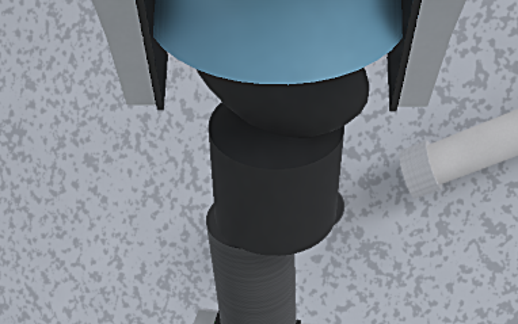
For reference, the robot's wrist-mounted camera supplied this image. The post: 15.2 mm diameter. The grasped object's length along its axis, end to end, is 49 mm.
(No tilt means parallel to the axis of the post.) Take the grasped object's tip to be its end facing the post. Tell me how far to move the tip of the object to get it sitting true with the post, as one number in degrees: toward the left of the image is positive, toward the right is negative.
-3°
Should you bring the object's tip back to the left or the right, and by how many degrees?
The right, 3°
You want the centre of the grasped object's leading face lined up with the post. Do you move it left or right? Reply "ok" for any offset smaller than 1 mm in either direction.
Left
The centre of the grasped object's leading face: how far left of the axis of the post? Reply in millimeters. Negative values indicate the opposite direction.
-4
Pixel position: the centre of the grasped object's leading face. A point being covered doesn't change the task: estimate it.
(275, 213)
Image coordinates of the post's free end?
(250, 217)
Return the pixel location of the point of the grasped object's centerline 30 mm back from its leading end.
(277, 45)
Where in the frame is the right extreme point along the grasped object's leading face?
(335, 211)
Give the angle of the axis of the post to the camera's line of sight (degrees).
49 degrees
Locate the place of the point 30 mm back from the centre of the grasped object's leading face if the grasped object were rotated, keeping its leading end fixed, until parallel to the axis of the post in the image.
(267, 45)
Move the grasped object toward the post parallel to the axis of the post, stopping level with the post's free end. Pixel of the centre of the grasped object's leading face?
(275, 216)
